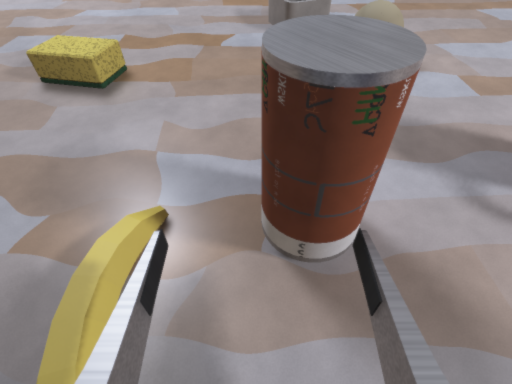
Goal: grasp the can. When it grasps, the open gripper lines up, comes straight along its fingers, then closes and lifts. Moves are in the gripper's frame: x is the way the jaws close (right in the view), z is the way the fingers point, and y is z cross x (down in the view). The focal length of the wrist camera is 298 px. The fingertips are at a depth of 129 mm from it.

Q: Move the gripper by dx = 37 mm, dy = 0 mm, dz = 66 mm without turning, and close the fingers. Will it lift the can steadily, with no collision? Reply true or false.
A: true

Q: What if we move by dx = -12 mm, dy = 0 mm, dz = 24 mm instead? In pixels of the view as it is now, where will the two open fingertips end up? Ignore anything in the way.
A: [151, 196] and [319, 195]

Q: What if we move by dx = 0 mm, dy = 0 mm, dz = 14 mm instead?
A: [172, 212] and [348, 212]

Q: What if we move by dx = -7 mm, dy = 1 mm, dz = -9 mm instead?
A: [145, 257] and [343, 256]
